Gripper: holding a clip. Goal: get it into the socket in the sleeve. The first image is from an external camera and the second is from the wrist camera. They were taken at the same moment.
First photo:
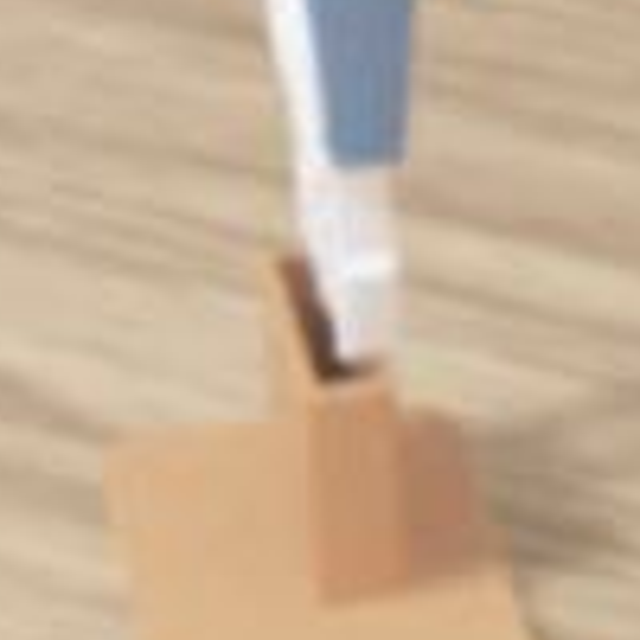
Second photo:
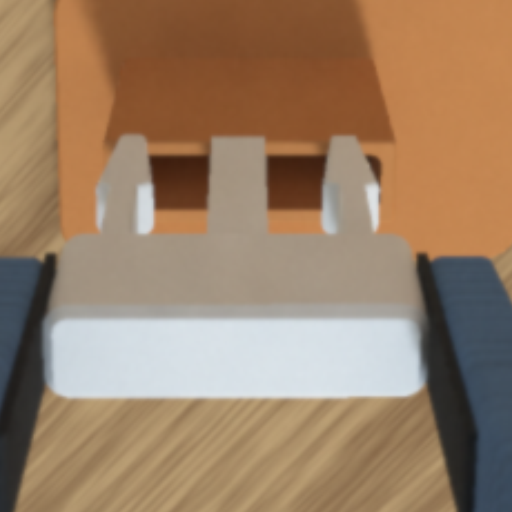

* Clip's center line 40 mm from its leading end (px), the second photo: [236, 337]
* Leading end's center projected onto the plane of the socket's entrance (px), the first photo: [354, 308]

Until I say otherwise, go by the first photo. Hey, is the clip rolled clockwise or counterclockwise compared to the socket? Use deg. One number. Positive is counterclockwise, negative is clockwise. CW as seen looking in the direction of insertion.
0
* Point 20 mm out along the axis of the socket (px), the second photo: [251, 258]
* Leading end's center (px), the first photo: [353, 296]
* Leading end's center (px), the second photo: [238, 161]
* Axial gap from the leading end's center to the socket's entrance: 1.8 mm

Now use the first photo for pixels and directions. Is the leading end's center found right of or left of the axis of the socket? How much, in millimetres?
Right, 3.7 mm
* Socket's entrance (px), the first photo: [325, 318]
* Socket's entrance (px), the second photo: [249, 182]
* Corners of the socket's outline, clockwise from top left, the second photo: [117, 155], [381, 155], [380, 210], [118, 210]

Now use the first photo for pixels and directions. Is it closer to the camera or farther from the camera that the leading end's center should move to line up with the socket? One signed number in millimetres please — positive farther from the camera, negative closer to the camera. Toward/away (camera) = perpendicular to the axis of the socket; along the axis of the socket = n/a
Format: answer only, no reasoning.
-2.0

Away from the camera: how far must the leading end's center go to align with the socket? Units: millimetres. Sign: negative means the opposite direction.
-2.0
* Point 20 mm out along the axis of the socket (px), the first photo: [315, 177]
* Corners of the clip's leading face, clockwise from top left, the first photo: [306, 244], [362, 236], [402, 350], [343, 358]
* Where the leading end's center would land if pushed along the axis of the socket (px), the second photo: [238, 155]
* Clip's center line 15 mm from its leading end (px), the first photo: [344, 191]

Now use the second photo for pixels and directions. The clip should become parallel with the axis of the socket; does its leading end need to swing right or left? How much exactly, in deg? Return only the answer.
0°
